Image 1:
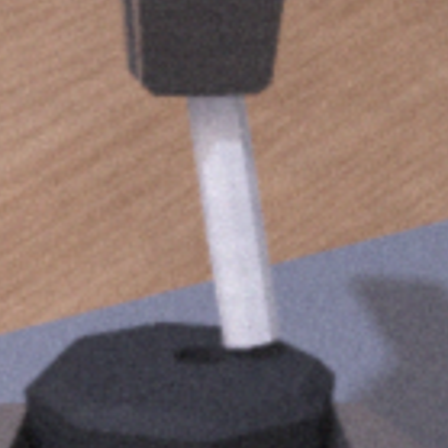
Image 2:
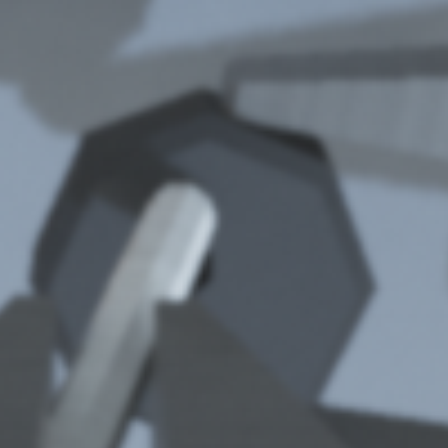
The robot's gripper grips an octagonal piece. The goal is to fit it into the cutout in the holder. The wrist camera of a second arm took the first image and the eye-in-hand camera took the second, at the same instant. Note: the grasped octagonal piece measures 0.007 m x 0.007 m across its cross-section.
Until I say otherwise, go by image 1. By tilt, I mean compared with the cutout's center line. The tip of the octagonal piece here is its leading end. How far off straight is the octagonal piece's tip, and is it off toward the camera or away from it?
11°, toward the camera
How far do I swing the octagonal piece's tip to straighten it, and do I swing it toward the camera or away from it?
11°, away from the camera
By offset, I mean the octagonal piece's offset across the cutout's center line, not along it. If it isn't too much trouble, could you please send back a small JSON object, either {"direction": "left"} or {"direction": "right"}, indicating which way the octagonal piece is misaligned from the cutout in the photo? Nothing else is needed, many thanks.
{"direction": "right"}
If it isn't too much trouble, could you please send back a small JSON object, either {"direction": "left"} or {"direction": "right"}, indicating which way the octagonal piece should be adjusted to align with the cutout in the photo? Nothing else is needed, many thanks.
{"direction": "left"}
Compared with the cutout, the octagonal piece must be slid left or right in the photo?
Left
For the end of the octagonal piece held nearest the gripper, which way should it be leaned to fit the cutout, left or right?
right
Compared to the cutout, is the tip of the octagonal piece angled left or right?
Right.
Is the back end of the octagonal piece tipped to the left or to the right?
left
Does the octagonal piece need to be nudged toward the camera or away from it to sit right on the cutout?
Toward it
